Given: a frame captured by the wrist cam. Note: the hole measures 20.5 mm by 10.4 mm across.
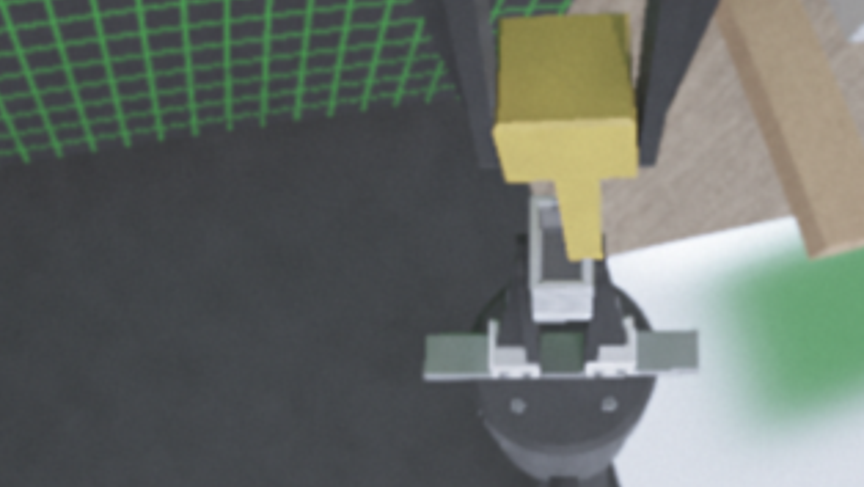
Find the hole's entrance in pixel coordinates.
(560, 241)
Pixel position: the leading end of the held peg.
(585, 225)
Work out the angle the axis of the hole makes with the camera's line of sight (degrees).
21
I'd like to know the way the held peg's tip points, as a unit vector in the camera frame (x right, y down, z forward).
[0.11, 0.47, 0.88]
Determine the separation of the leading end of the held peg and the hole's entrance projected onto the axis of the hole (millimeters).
9.0
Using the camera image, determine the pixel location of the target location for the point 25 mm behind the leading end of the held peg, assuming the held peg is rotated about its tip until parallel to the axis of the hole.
(587, 183)
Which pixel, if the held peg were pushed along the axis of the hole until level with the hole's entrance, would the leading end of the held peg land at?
(584, 238)
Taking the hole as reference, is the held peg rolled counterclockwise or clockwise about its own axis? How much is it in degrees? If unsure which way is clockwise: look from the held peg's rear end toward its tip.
1° clockwise
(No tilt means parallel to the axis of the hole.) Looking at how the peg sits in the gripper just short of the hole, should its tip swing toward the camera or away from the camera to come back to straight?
Its tip should swing 3° away from the camera.
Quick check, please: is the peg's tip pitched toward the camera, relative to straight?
Yes
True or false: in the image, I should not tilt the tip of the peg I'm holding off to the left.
False
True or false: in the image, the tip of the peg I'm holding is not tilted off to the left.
True
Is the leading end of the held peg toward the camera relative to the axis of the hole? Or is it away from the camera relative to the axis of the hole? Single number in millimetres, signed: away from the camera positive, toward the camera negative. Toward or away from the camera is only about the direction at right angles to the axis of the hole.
0.8
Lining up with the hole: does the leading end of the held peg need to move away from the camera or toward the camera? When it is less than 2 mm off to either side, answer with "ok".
ok
